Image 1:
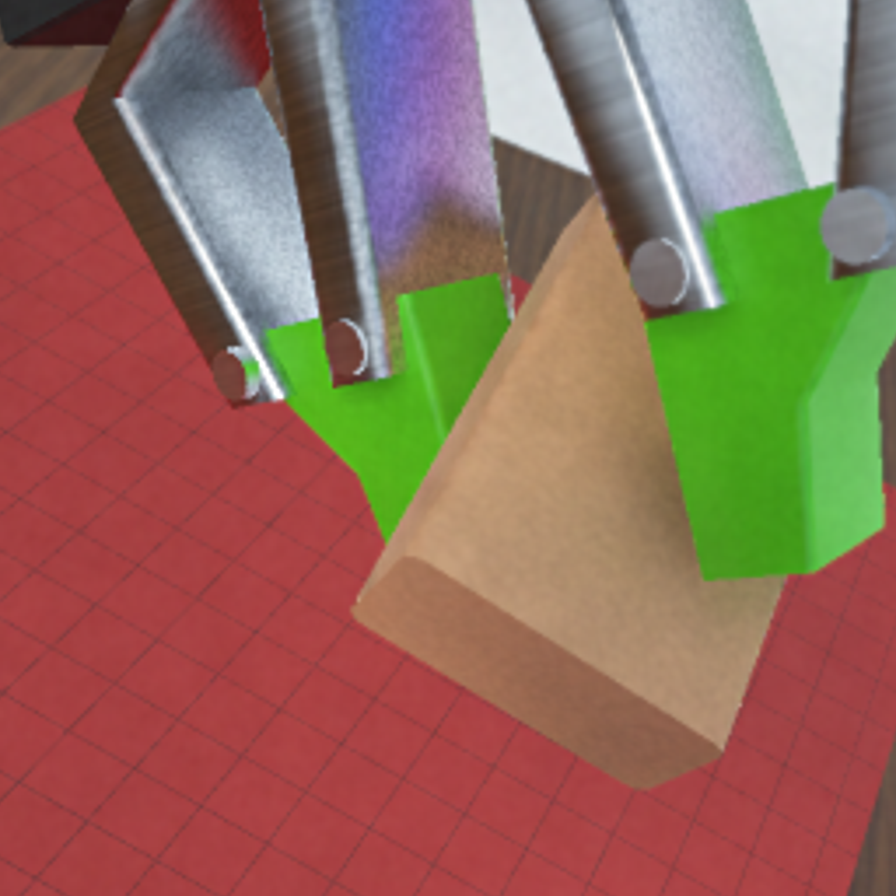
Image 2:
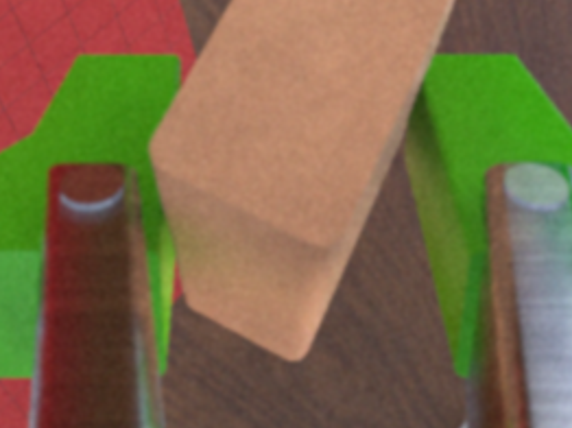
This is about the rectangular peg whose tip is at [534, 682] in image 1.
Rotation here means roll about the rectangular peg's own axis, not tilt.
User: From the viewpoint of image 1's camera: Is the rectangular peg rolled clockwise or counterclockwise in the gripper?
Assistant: Counterclockwise
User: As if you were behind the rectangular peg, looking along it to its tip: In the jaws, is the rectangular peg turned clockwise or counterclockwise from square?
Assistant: Clockwise
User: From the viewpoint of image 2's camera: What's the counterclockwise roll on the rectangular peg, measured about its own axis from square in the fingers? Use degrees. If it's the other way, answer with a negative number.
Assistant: -27
